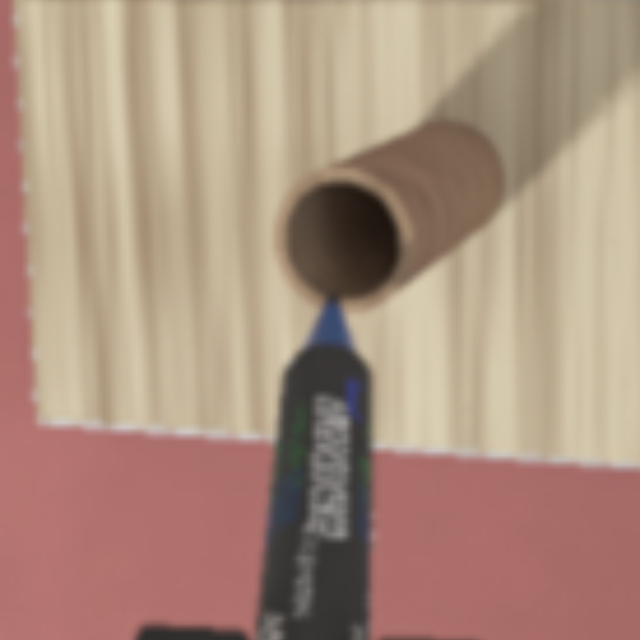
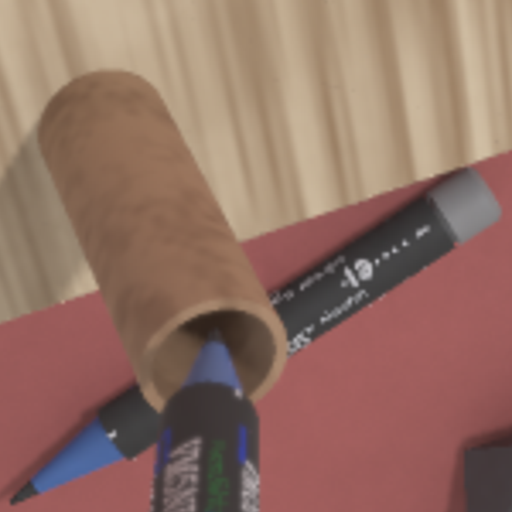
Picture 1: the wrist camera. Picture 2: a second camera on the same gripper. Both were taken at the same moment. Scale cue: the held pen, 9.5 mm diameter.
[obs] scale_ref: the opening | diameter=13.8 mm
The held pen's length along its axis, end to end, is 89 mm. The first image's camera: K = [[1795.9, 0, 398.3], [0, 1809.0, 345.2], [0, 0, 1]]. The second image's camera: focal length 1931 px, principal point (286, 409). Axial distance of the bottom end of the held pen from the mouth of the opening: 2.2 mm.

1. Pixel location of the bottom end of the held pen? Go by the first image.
(332, 295)

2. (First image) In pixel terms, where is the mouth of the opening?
(342, 241)

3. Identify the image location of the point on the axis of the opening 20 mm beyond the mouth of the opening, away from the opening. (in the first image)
(283, 275)

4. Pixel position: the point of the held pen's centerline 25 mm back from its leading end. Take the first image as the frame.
(326, 410)

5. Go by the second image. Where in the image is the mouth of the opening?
(214, 361)

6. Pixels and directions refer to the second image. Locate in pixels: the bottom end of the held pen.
(215, 333)

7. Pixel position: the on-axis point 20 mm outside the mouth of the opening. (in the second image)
(272, 484)

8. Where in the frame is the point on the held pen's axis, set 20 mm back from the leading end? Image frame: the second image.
(209, 427)

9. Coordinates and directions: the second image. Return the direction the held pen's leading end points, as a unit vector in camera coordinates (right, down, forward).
[-0.01, -0.48, 0.88]

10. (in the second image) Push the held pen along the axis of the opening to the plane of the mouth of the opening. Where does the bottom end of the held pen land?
(209, 320)

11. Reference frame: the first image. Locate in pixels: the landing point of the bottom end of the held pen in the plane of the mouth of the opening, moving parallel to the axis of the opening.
(338, 291)

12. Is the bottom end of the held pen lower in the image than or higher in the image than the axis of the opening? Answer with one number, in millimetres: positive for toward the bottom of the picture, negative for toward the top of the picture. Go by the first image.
5.7

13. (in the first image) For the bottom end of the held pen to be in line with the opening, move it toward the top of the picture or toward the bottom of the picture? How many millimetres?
up, 5.7 mm

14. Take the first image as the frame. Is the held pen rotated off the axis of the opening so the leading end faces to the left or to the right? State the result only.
left

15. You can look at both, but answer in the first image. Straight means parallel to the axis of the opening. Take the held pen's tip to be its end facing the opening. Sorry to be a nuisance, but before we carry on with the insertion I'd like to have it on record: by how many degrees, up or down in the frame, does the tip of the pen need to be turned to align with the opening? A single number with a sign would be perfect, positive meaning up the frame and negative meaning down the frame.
-15°

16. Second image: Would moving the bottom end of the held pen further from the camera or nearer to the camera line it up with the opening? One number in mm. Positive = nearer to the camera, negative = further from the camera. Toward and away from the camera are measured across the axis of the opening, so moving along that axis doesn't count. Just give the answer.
-5.5

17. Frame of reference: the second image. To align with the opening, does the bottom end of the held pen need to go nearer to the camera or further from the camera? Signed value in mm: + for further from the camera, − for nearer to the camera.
5.5
